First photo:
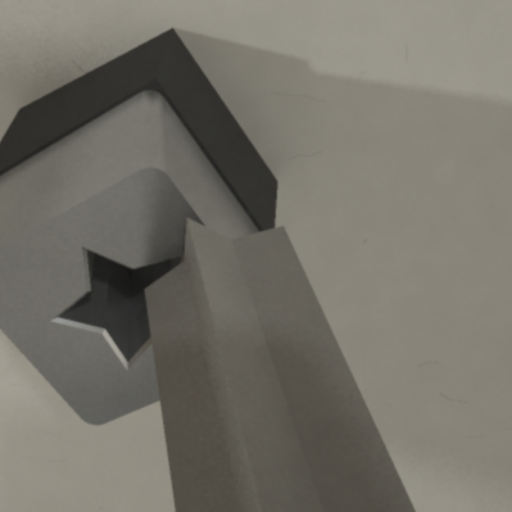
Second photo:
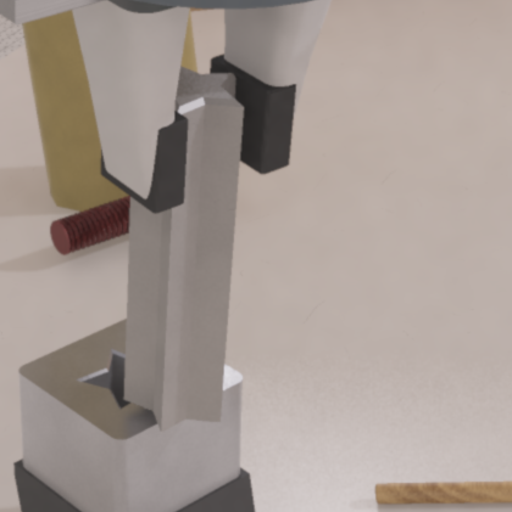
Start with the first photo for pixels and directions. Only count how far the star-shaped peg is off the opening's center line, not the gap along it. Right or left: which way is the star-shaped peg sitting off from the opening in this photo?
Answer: right

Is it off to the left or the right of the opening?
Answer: right

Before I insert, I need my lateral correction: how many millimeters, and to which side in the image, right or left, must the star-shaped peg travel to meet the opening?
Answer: 15.4 mm, left

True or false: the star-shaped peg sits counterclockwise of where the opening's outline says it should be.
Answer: False.

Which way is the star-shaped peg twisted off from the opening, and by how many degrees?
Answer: Clockwise, 5°

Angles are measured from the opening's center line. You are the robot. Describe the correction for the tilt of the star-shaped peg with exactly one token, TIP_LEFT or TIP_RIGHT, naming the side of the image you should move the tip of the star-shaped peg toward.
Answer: TIP_RIGHT

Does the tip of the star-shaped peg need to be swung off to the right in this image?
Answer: Yes.

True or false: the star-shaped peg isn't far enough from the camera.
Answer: True

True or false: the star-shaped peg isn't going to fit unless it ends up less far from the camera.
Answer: False

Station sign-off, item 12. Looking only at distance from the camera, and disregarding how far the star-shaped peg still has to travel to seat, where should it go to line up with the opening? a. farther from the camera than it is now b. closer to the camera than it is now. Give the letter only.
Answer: a
